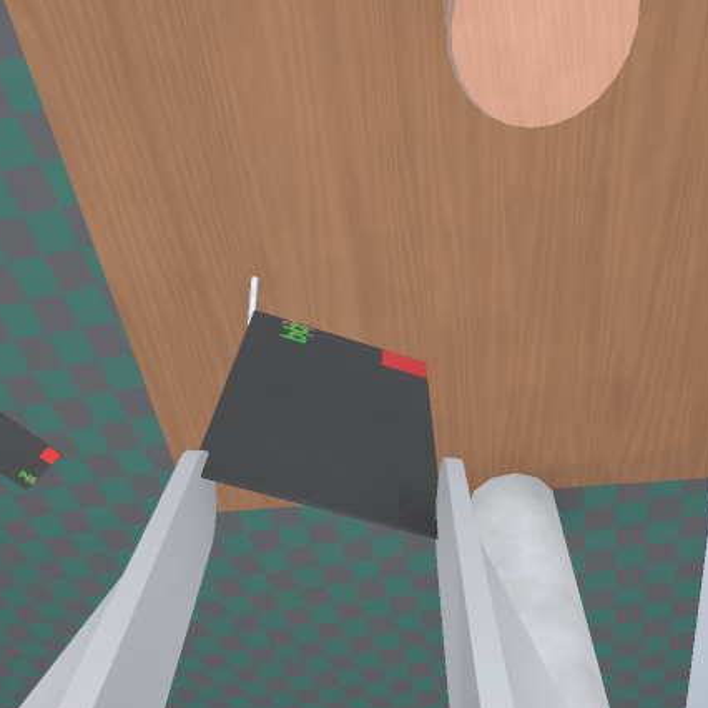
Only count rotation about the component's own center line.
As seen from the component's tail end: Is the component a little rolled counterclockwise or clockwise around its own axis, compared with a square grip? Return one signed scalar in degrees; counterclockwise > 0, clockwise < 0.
-16.3
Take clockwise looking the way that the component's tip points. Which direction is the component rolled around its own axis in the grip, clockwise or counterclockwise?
clockwise
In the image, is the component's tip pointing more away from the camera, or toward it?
away
